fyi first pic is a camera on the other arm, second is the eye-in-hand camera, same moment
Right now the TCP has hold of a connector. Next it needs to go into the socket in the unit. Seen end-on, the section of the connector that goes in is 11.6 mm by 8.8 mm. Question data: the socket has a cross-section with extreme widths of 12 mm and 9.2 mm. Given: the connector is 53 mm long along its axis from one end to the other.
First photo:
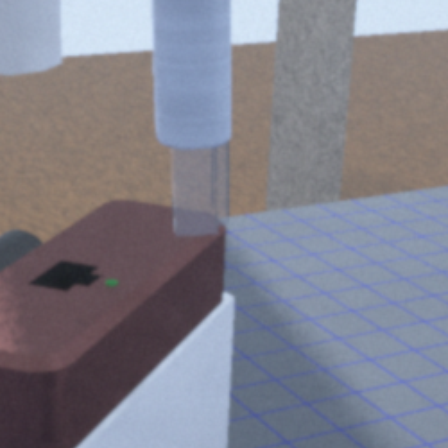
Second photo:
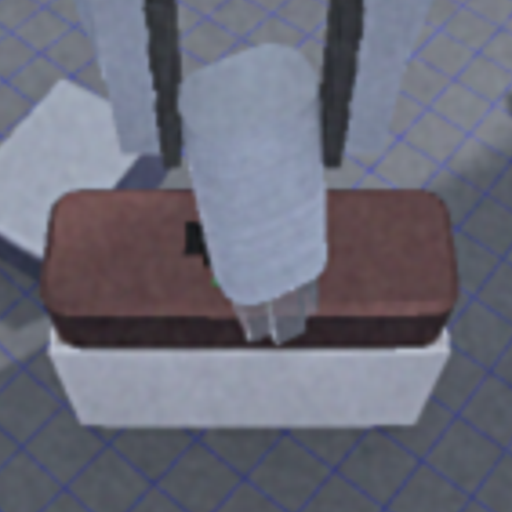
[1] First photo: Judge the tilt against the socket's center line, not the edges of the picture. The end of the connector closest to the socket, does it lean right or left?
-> It leans right.

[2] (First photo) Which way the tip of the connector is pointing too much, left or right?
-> It points too much to the right.

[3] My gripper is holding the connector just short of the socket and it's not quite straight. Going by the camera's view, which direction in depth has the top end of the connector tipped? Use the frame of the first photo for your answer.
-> Toward the camera

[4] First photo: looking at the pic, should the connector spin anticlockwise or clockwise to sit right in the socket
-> clockwise

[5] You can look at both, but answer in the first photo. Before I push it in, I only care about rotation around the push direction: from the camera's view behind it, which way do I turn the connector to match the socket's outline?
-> Clockwise
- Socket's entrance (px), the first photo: (63, 275)
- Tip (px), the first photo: (194, 221)
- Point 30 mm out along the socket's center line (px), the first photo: (61, 91)
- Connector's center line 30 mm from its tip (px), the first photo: (191, 36)
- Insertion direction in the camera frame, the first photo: [-0.04, 0.90, 0.44]
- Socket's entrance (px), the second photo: (218, 238)
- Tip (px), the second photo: (276, 310)
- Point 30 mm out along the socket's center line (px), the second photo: (214, 135)
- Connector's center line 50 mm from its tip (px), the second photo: (249, 104)
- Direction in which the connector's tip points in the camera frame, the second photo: [0.10, 0.58, 0.81]
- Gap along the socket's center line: 9.3 mm
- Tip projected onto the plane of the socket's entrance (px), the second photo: (274, 335)
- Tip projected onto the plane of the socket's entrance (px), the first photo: (192, 275)

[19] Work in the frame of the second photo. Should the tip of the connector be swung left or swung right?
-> It should be swung left.

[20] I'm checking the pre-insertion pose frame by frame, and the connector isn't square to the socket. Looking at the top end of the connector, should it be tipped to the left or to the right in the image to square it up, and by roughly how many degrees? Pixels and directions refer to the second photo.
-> To the right, about 5°
